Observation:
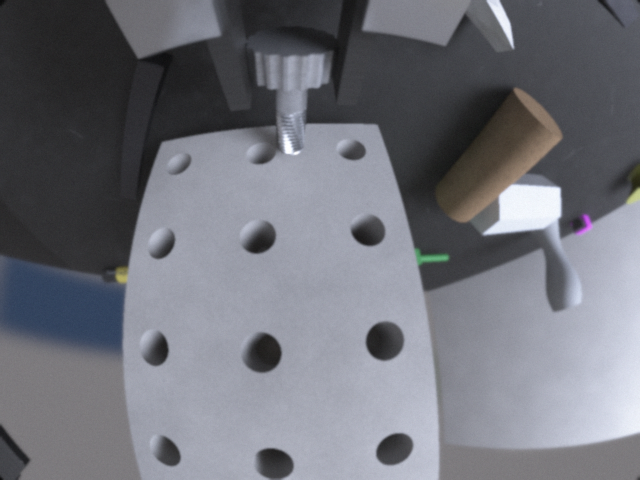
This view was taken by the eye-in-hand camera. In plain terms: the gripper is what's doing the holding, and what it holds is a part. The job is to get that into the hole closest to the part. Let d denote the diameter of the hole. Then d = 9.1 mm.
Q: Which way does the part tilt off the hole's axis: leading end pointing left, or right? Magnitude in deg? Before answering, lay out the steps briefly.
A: Leading end at (290, 146)
30 mm back along its center line: (292, 52)
If it were straight, that would be at (286, 51)
The difference has a component of 5.9 px right
At about 4.79 px/mm, that's 5.9 / 4.79 = 1.2 mm
Its back end leans asin(1.2 / 30) = 2° that way, so its leading end points left
Answer: left, 2 degrees

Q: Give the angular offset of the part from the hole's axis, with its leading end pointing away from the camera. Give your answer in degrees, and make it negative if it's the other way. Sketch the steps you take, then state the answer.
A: Leading end at (290, 146)
30 mm back along its center line: (292, 52)
If it were straight, that would be at (286, 51)
The difference has a component of 0.7 px closer to the camera
At about 1.76 px/mm, that's 0.7 / 1.76 = 0.4 mm
Its back end leans asin(0.4 / 30) = 1° that way, so its leading end points farther from the camera
Answer: 1
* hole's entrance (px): (261, 153)
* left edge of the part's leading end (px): (277, 147)
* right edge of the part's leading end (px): (303, 144)
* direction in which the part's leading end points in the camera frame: [-0.09, 0.39, 0.92]
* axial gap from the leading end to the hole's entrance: 1.4 mm
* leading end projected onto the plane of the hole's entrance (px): (290, 149)
